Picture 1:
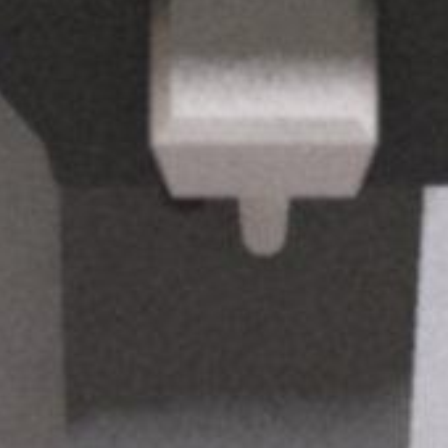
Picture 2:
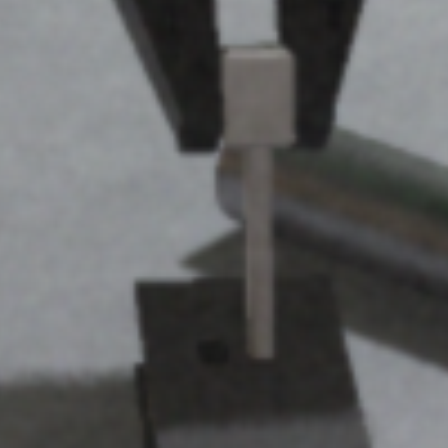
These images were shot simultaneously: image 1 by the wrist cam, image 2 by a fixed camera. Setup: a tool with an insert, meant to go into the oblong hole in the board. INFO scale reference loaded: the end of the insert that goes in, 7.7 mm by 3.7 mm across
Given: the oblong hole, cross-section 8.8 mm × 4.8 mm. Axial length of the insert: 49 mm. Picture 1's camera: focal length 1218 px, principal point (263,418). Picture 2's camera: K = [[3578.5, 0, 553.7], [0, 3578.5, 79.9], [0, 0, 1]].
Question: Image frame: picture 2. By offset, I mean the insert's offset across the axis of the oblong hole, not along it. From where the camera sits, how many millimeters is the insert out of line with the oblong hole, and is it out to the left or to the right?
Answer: 7.6 mm, to the right
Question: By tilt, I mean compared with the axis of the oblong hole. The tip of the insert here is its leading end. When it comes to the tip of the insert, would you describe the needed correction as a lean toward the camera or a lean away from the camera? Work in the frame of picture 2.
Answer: Away
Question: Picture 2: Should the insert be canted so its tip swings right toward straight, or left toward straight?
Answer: Left
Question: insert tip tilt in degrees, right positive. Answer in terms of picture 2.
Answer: 2
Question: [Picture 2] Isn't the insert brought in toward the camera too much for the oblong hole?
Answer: Yes
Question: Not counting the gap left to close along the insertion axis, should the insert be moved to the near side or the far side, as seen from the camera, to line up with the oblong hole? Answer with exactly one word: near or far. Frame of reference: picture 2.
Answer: far
